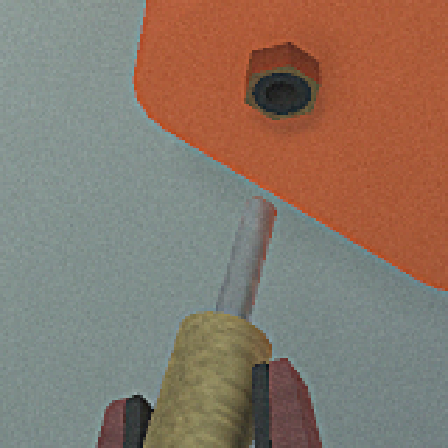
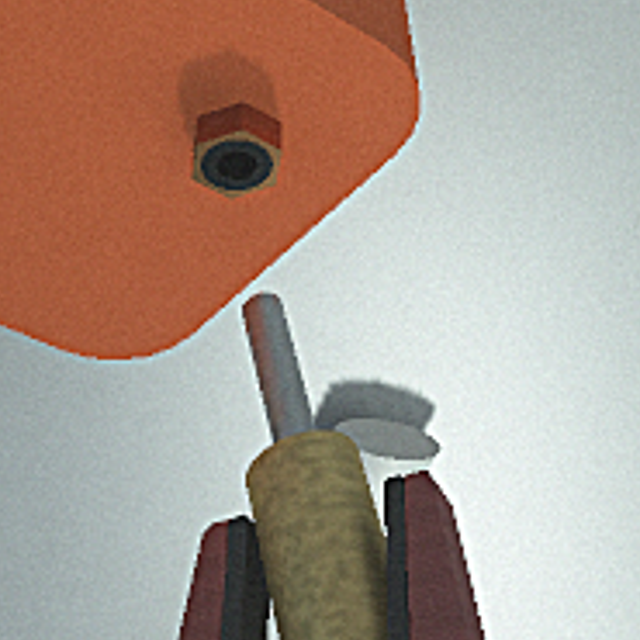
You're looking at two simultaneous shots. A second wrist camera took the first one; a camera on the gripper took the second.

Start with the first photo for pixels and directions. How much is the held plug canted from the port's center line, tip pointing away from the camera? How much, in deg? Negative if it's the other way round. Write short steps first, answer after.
If it were straight, the held plug would be seen about 51° from end-on
It's seen about 52° from end-on
Its rear end leans 52 - 51 = 1° away from the camera, so its tip points towards the camera
Answer: -1
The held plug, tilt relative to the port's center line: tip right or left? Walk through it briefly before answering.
Tip at [261, 205]
20 mm back along its center line: [220, 358]
If it were straight, that would be at [258, 362]
The difference has a component of 37.5 px left
At about 9.71 px/mm, that's 37.5 / 9.71 = 3.9 mm
Its rear end leans asin(3.9 / 20) = 11° that way, so its tip points right
Answer: right
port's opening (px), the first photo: [282, 93]
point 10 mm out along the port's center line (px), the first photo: [281, 151]
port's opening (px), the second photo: [236, 165]
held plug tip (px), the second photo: [260, 302]
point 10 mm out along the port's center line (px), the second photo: [236, 236]
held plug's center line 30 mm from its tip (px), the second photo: [337, 602]
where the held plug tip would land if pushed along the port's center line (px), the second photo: [258, 163]
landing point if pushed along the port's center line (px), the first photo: [263, 93]
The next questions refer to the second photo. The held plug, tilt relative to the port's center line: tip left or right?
left
